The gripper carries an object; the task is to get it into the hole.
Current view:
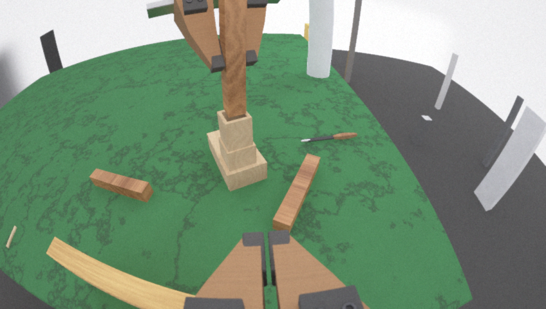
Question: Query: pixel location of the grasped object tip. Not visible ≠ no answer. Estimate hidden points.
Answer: [234, 111]
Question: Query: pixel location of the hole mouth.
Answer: [233, 114]
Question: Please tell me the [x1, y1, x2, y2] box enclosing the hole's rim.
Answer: [221, 107, 246, 121]
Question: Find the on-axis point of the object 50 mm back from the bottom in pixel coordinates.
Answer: [232, 56]
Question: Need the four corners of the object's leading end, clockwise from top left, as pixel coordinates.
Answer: [223, 108], [239, 105], [246, 113], [229, 117]
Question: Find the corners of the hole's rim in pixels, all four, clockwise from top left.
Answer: [221, 112], [239, 107], [246, 116], [227, 121]
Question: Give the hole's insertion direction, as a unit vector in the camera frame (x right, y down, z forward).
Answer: [-0.02, 0.76, 0.65]
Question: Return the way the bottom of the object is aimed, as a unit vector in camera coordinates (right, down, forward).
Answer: [-0.06, 0.73, 0.69]
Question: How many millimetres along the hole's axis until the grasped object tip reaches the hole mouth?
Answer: 3.1 mm
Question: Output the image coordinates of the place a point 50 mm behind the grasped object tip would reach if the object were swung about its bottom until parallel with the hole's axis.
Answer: [230, 55]
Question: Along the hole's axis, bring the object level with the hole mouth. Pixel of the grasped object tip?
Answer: [234, 114]
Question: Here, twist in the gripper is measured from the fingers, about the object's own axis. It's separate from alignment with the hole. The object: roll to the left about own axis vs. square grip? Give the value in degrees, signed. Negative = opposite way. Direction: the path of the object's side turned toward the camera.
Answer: 0
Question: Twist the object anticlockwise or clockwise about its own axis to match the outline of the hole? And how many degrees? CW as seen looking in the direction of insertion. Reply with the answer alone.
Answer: 0 degrees
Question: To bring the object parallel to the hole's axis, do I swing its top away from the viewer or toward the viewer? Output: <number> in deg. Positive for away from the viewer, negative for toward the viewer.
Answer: 3
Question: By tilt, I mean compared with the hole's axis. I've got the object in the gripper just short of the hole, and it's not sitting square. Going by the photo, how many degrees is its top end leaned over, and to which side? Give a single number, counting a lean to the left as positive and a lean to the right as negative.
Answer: -2°
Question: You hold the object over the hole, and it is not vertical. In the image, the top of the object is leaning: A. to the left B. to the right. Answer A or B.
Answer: B
